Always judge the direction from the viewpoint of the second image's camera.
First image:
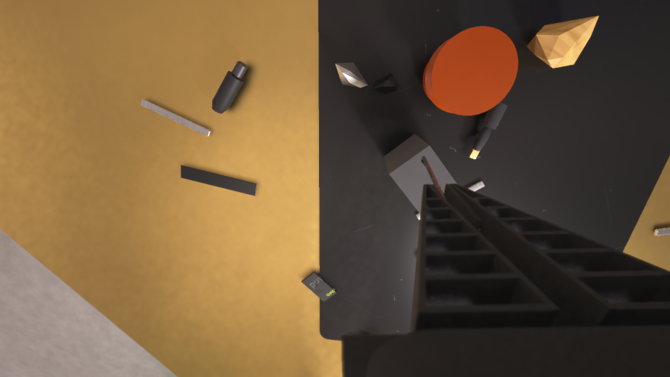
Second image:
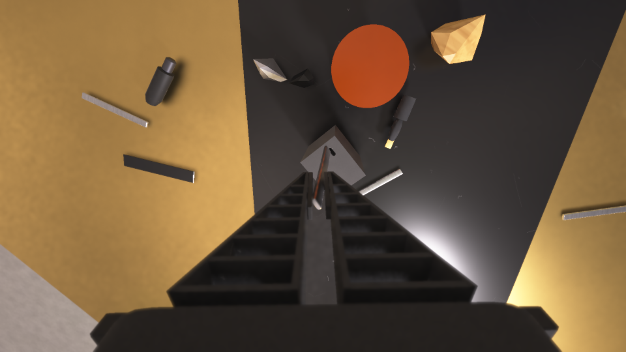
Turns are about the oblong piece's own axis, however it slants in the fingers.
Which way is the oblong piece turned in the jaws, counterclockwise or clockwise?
Counterclockwise
